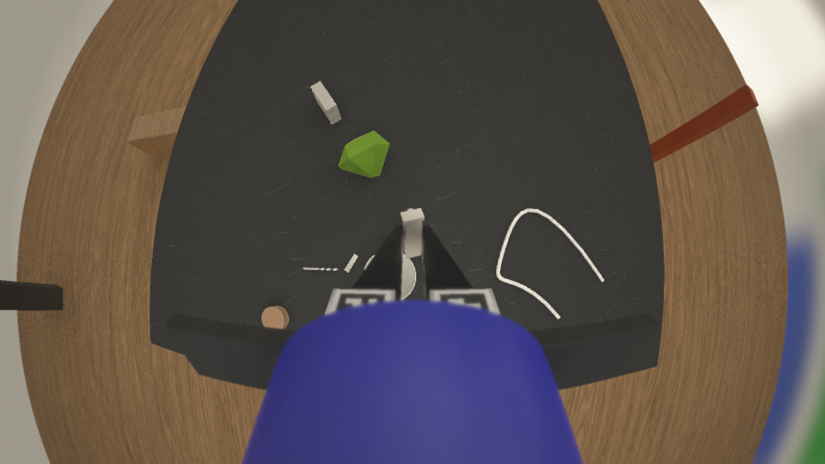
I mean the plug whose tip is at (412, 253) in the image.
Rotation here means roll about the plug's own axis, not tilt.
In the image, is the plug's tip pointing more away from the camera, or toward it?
away
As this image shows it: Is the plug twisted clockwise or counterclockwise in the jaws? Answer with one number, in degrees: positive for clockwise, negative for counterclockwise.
-16
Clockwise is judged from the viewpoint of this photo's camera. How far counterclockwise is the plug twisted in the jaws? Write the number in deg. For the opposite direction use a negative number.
16
